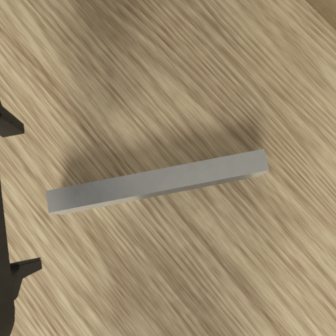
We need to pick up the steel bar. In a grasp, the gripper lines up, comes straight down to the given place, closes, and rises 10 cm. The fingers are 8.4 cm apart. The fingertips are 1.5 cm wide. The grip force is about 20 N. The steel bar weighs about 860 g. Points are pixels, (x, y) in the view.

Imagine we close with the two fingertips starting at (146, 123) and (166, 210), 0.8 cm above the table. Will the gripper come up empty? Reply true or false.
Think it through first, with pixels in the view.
Way in: clear.
The fingers overlap it by 2.3 cm from their tips.
Width at the pads: 1.8 cm
Once gripped, the pads press on it head-on.
Weight: about 860 g
Center of mass: (158, 183), 0.1 cm horizontally from the middle of where it's gripped
The pads can hold that.
Answer: false
